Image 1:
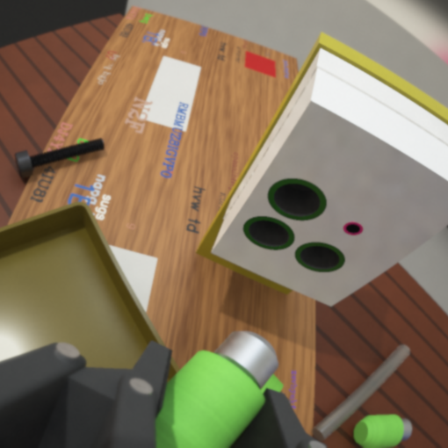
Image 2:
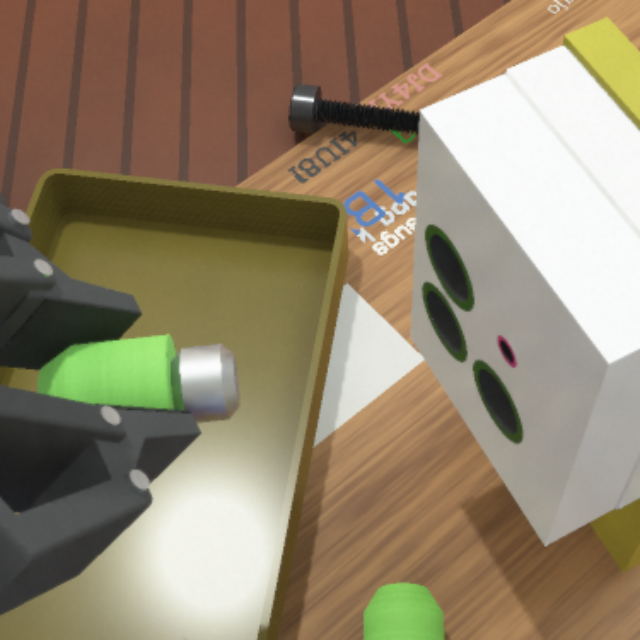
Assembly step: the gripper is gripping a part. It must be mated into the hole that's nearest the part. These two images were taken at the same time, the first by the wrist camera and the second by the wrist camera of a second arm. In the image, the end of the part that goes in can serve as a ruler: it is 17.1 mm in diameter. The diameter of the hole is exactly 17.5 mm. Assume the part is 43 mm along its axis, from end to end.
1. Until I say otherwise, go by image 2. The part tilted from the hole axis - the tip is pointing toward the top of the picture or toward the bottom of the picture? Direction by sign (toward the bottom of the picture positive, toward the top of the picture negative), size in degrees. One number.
19
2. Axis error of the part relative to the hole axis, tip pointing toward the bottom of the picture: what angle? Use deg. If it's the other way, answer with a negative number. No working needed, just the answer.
19
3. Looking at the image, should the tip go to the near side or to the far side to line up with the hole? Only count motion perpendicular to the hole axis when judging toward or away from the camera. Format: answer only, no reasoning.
Near side
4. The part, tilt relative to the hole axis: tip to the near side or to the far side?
Near side
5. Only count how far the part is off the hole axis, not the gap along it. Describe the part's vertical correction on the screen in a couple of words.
Move it up
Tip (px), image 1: (258, 345)
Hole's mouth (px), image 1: (296, 200)
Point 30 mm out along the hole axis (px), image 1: (280, 268)
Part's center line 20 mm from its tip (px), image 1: (215, 395)
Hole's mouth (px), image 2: (449, 268)
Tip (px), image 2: (236, 380)
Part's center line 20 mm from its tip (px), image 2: (147, 390)
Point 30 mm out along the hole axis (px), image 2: (335, 321)
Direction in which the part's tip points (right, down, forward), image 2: [0.99, -0.11, 0.02]
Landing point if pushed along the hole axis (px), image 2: (451, 279)
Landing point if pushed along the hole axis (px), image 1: (295, 206)
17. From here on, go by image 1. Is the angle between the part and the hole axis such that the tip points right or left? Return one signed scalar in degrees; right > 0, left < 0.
20
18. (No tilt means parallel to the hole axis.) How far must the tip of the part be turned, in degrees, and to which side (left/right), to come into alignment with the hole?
20 degrees, left
